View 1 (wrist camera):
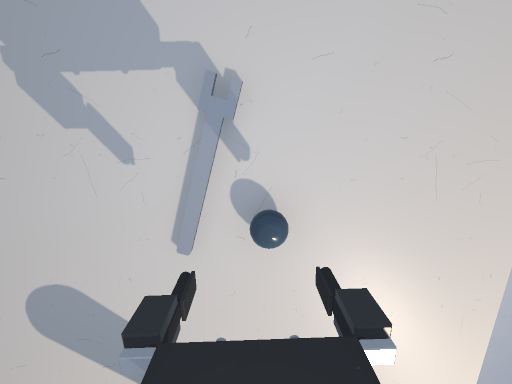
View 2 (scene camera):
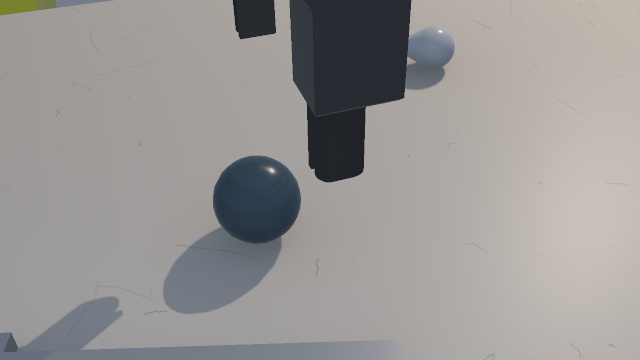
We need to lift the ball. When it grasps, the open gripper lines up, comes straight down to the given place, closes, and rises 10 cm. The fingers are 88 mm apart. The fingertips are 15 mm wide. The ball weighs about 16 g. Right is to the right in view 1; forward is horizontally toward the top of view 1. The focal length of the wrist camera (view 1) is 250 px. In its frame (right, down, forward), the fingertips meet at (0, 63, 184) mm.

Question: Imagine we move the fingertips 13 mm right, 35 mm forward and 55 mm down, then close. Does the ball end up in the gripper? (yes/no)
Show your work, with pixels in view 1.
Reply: Open fingertips: (220, 210) and (317, 207)
Their height above the table: 22 mm
Way in: clear.
The fingers overlap it by 8 mm from their tips.
They meet a corner or a slope.
That's too steep for friction to hold.
Answer: no
